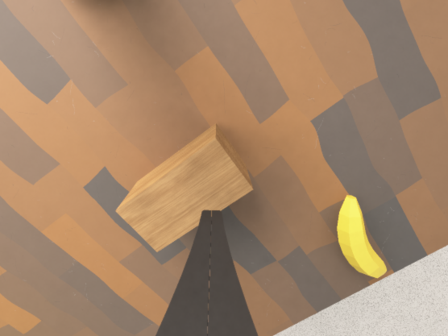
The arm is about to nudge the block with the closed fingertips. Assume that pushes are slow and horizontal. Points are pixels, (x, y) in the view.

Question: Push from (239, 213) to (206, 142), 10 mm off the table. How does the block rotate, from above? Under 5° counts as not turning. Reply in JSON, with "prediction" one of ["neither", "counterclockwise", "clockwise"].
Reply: {"prediction": "counterclockwise"}
